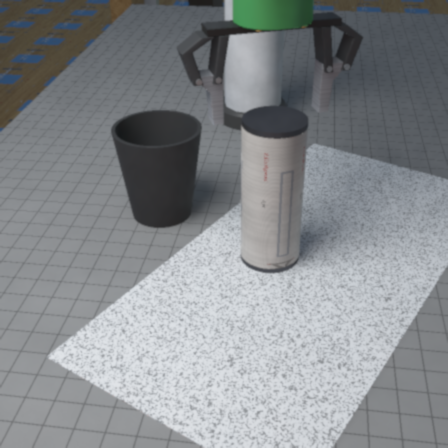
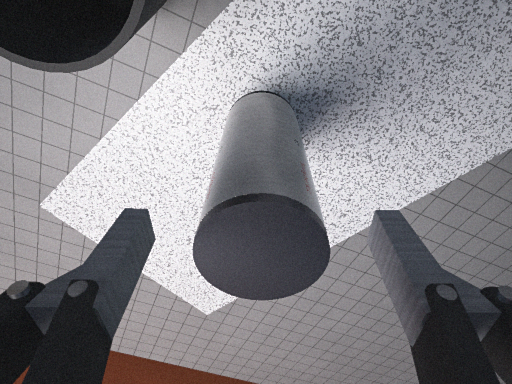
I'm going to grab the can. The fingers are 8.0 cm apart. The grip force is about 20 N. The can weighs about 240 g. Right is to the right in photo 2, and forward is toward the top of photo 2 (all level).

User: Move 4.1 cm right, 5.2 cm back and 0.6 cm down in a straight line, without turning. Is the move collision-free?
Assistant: No
